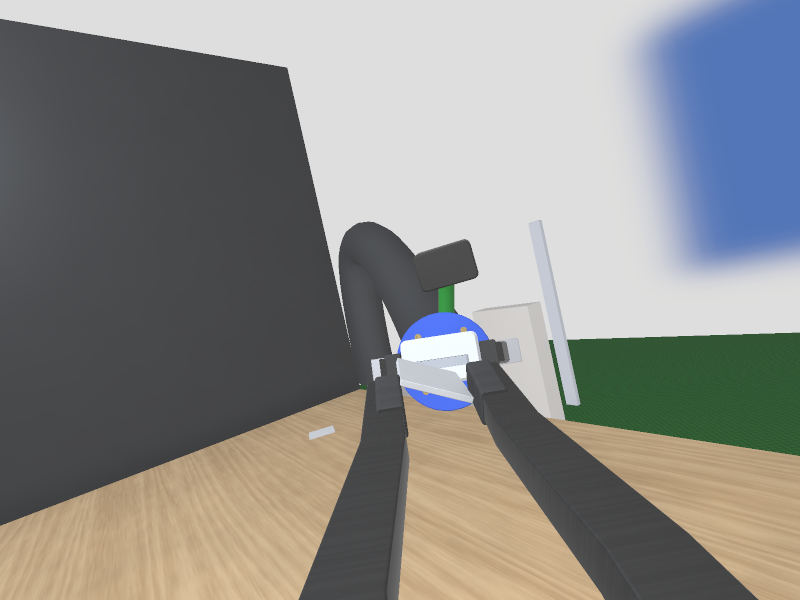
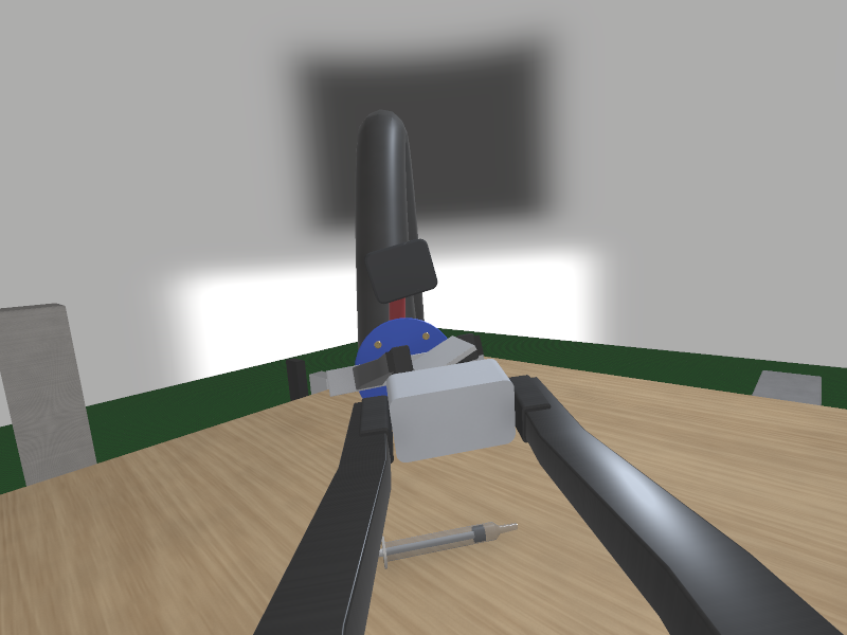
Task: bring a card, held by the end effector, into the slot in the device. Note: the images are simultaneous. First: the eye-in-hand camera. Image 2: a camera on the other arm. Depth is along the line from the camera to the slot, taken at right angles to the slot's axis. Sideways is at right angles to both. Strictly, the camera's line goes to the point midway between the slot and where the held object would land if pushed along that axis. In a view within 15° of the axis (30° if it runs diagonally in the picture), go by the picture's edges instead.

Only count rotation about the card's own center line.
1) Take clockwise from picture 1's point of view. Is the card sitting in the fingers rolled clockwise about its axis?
yes
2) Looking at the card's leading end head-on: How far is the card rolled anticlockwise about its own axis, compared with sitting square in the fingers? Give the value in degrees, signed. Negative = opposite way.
23.1
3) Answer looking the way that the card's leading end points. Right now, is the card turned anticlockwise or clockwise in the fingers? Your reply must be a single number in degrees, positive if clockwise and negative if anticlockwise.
23.1
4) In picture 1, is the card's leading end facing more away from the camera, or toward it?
away
